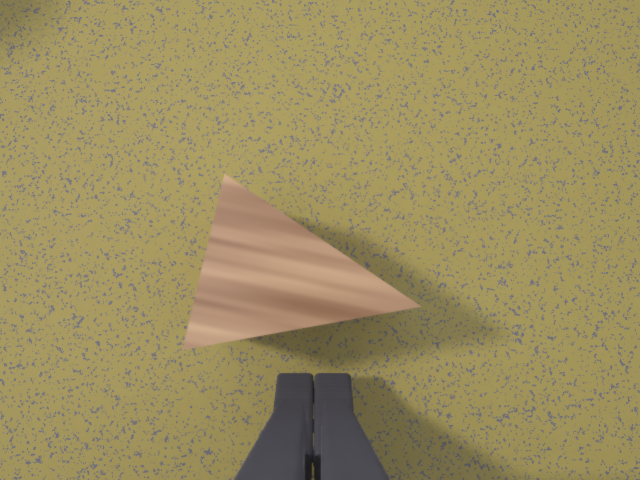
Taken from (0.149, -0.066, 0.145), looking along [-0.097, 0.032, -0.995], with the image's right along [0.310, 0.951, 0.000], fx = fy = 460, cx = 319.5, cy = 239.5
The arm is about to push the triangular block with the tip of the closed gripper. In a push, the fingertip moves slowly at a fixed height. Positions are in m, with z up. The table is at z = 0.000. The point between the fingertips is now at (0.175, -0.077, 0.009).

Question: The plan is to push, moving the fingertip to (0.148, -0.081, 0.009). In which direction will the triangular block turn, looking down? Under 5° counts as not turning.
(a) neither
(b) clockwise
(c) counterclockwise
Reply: b

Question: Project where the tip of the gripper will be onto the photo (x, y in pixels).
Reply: (270, 299)

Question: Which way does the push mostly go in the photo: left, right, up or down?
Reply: up

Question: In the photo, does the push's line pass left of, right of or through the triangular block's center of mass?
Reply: Left of it

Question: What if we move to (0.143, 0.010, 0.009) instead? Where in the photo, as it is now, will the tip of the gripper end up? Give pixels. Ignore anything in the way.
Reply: (553, 191)
